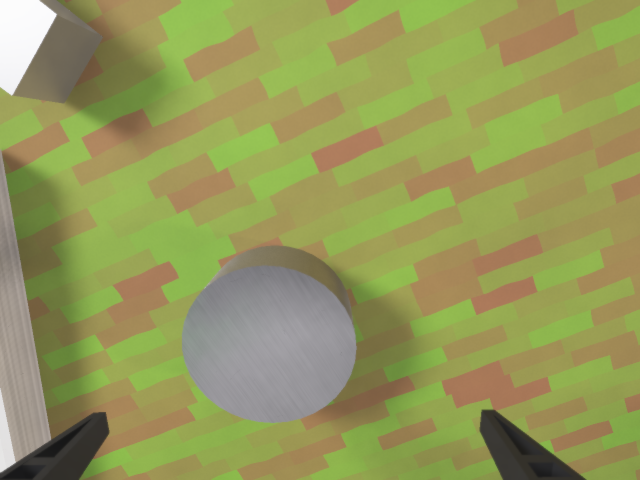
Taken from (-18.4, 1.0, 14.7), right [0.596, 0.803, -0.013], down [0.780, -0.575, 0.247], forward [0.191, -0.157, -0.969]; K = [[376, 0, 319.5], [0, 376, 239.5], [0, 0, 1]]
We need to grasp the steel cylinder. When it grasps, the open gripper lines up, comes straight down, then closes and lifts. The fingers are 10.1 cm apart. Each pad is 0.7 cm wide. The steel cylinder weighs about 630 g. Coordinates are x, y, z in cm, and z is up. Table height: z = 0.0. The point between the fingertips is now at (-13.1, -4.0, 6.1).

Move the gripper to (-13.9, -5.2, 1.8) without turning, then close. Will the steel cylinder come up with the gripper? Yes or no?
Yes

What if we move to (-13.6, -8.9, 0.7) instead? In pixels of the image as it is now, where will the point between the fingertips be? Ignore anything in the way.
(203, 378)
